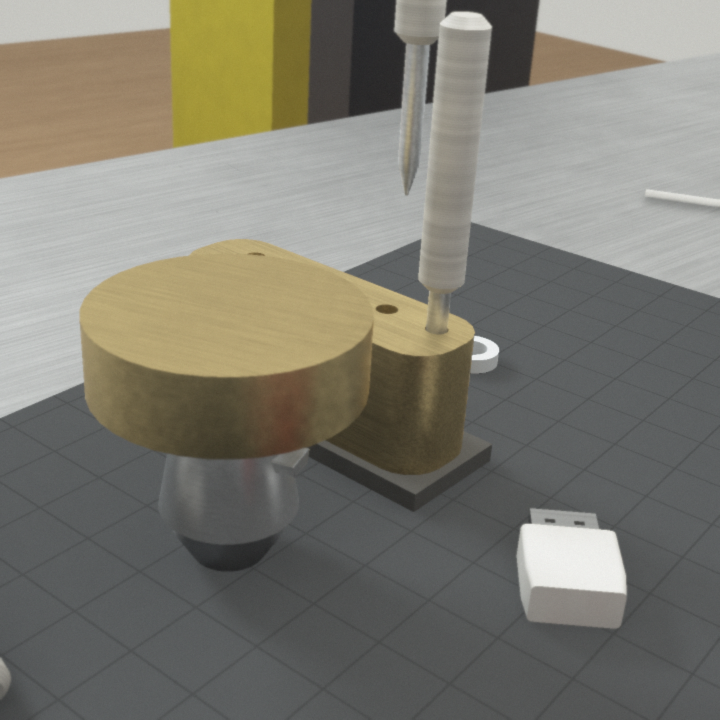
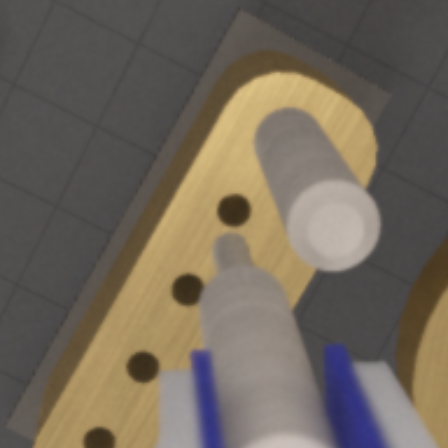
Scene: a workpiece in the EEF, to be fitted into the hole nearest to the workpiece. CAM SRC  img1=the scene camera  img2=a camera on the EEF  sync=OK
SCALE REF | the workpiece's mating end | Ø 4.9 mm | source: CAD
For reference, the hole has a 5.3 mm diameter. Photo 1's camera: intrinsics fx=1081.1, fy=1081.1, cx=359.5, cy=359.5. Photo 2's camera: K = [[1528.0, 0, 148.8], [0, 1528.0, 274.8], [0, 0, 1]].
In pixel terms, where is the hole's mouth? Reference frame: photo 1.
[386, 309]
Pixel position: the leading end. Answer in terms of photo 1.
[406, 195]
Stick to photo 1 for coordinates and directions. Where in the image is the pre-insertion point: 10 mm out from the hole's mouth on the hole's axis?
[389, 269]
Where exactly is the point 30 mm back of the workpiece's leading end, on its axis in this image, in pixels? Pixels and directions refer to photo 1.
[417, 57]
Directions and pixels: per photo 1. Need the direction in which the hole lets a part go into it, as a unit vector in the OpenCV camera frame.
[-0.05, 0.89, 0.46]
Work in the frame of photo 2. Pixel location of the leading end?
[227, 237]
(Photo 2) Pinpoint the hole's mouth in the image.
[234, 210]
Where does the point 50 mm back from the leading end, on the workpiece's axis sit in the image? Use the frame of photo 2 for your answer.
[252, 347]
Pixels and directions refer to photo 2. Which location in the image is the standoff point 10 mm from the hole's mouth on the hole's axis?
[238, 224]
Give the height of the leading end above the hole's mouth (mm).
27.1 mm
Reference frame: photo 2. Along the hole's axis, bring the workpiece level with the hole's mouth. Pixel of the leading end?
[218, 196]
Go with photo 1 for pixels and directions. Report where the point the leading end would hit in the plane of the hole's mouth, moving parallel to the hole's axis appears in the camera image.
[397, 306]
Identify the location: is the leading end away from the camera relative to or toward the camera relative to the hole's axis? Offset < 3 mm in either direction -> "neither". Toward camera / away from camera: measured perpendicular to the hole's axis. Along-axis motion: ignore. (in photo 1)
neither
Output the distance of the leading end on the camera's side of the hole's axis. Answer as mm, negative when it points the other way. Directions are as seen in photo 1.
-2.1
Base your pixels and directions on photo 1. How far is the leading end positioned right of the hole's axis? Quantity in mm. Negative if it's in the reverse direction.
2.5
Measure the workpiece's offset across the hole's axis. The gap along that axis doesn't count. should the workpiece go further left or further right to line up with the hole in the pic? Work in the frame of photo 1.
further left
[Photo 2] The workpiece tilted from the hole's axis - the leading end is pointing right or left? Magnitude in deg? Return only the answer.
0 degrees
